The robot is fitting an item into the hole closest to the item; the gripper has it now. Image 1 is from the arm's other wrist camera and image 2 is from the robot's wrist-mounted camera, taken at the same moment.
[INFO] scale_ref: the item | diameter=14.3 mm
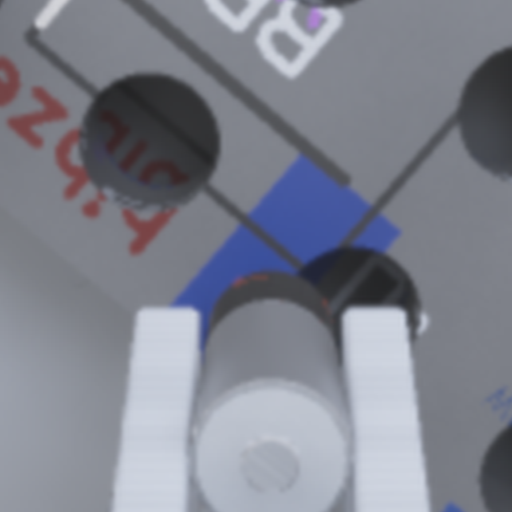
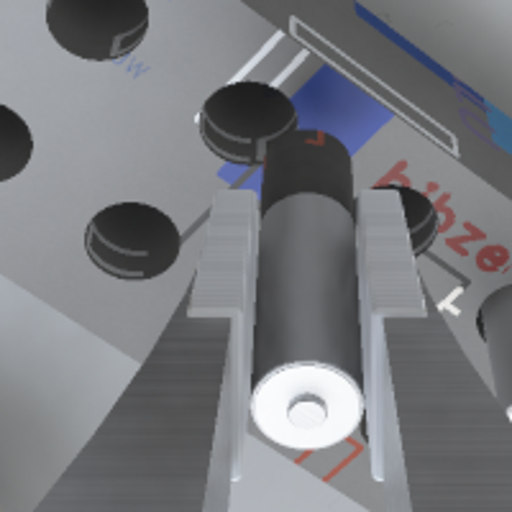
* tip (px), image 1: x=270, y=330
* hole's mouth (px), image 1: x=352, y=314
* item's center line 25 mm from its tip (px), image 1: x=270, y=386
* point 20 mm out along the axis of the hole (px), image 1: x=360, y=350
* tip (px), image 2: x=307, y=165
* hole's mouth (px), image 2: x=248, y=124
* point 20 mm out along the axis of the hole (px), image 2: x=243, y=200
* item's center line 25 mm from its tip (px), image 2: x=307, y=271
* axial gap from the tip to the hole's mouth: 10.9 mm
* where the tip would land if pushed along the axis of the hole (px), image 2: x=307, y=125
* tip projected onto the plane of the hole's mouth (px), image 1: x=270, y=311
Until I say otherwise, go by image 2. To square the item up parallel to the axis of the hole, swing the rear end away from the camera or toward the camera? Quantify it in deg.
away, 1°
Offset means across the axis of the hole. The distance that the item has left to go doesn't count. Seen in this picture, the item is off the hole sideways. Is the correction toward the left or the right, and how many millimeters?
Toward the left, 9.8 mm
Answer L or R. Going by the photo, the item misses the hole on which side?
R
